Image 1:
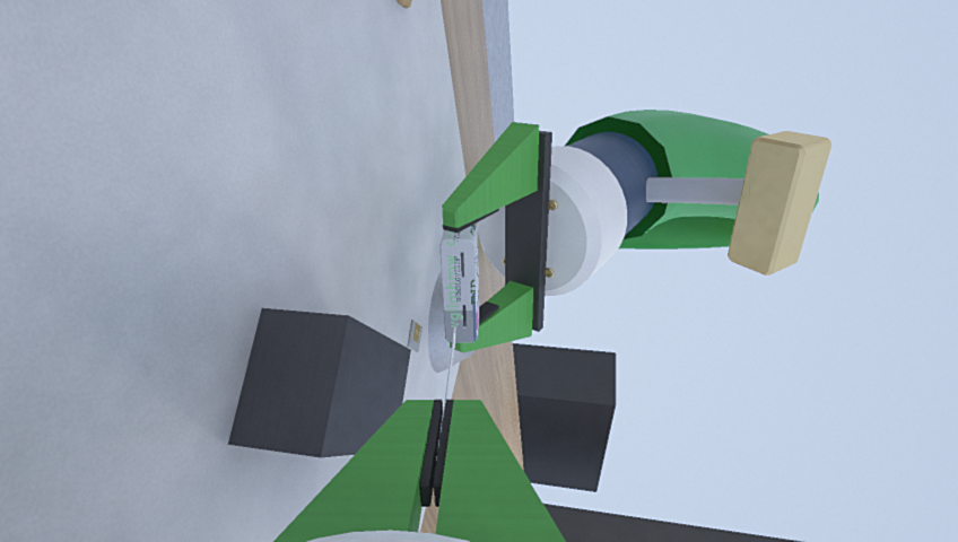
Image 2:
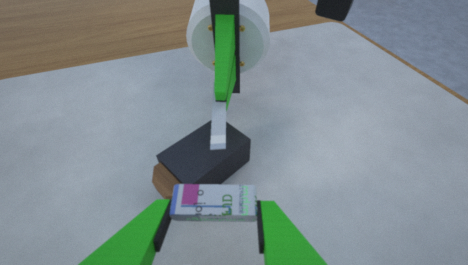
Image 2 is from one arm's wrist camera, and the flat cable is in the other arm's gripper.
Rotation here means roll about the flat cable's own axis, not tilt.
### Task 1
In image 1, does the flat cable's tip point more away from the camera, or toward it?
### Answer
Away

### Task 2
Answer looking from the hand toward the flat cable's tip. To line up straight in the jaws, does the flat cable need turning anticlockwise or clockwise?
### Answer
Anticlockwise

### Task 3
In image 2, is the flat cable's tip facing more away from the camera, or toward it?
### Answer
Toward

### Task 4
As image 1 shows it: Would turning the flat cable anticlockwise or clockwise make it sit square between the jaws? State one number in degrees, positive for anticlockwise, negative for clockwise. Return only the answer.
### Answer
5.6
